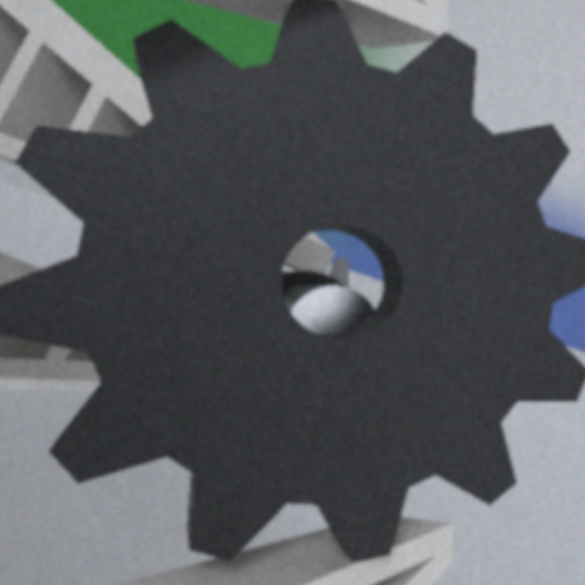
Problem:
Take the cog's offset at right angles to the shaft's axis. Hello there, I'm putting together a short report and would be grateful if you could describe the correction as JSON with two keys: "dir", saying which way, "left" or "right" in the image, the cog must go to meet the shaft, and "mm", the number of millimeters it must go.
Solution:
{"dir": "right", "mm": 1.1}

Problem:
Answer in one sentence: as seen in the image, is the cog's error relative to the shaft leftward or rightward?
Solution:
Its error is leftward.

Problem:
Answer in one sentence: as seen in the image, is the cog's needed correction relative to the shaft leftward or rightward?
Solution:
Its needed correction is rightward.

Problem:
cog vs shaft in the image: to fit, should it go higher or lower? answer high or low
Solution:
low

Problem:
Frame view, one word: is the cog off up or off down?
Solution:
up

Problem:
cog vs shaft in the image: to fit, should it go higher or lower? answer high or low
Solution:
low
